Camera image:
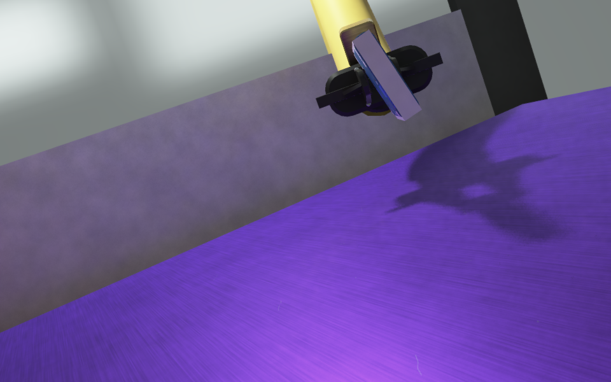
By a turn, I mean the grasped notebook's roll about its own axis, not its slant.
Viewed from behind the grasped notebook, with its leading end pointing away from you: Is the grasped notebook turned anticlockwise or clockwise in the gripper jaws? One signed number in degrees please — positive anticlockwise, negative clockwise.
-14
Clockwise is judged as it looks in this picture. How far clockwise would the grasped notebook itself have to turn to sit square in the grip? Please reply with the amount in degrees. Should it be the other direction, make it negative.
14
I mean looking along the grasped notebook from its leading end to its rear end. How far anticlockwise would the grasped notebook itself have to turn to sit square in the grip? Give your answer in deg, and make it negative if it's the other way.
-14
